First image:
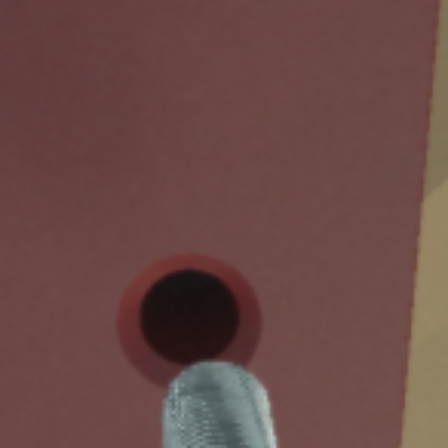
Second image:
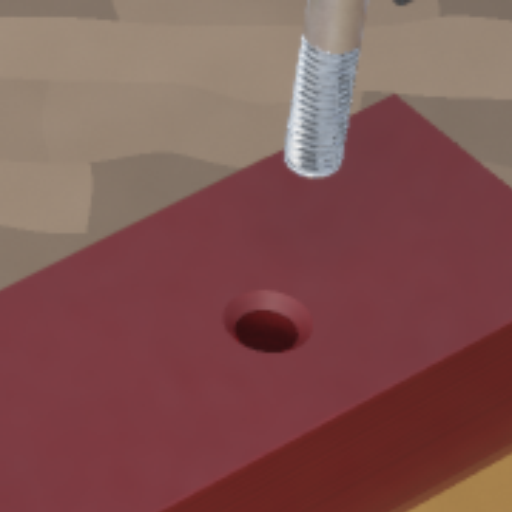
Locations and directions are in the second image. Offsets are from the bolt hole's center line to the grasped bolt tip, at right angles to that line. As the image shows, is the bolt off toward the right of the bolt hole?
Yes

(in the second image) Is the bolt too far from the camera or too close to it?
Too far from the camera, by 1.0 mm.
